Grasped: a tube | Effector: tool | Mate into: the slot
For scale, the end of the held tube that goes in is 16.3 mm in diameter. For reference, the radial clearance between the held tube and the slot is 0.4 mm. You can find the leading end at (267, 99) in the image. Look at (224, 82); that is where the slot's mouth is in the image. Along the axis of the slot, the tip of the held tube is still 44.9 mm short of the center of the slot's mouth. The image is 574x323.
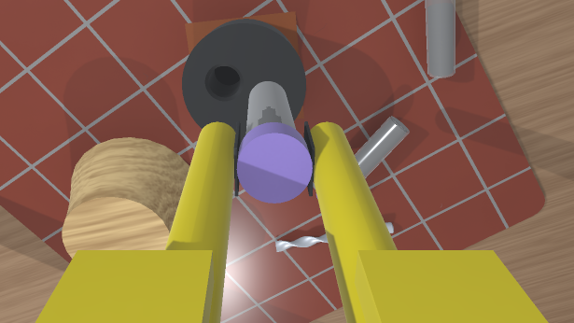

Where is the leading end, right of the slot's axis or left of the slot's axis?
right

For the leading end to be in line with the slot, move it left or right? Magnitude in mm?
22.2 mm left

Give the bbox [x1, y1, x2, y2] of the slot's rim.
[208, 66, 240, 98]

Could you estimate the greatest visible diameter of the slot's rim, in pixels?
32

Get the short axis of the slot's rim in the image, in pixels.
31

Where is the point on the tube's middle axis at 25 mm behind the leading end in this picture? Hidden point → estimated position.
(269, 114)

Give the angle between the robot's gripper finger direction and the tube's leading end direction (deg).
6.3

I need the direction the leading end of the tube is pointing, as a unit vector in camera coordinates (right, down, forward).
[0.00, -0.28, 0.96]

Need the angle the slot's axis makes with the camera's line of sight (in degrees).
12.0

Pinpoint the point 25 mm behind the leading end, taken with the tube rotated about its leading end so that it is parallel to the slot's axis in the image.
(269, 114)

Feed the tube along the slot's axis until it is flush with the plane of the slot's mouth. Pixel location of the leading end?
(265, 79)

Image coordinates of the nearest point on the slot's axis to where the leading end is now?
(216, 102)
